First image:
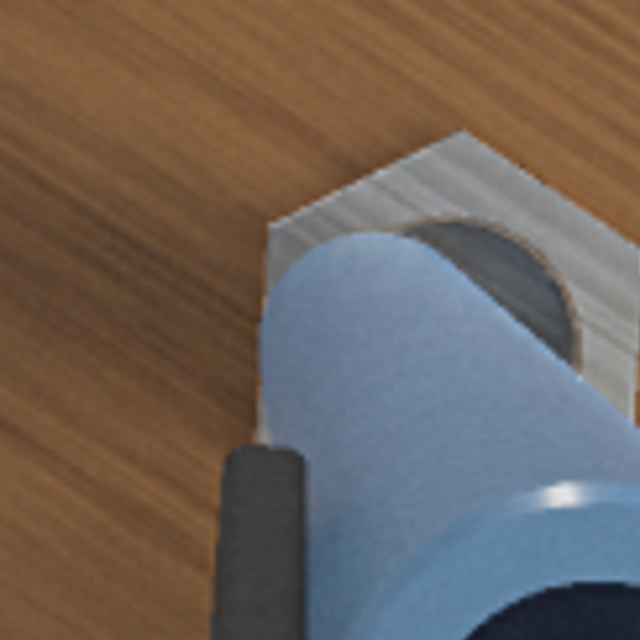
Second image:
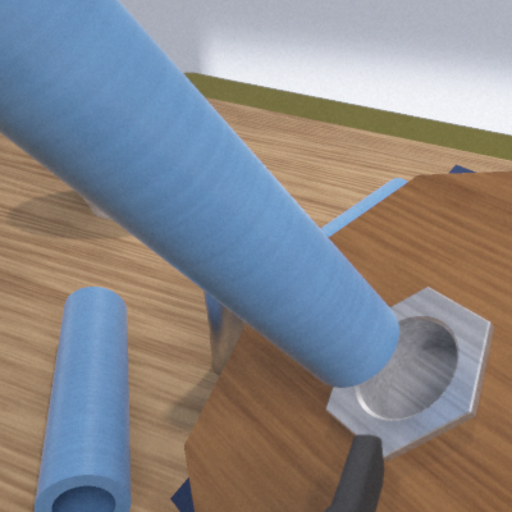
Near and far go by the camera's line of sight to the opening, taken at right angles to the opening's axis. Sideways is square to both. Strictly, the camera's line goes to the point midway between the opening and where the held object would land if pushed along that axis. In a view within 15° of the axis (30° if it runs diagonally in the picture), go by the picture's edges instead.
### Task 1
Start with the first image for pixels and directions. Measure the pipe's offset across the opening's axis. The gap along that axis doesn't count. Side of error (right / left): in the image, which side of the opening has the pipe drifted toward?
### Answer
Left
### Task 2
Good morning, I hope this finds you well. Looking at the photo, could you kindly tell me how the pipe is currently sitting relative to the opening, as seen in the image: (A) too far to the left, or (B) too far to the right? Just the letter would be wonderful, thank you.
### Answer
A
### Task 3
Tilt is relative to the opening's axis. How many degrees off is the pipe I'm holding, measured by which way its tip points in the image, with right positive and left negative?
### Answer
-3°
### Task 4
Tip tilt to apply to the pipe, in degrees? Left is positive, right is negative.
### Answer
-3°
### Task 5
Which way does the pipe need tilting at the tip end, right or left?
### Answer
Right
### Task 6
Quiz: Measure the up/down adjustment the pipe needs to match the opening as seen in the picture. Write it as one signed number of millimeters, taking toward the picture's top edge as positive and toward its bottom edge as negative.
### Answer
-2 mm
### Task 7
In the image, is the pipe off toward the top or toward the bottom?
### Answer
Top
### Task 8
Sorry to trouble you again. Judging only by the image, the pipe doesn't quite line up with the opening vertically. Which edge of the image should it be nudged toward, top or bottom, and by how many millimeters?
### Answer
Bottom, 2 mm
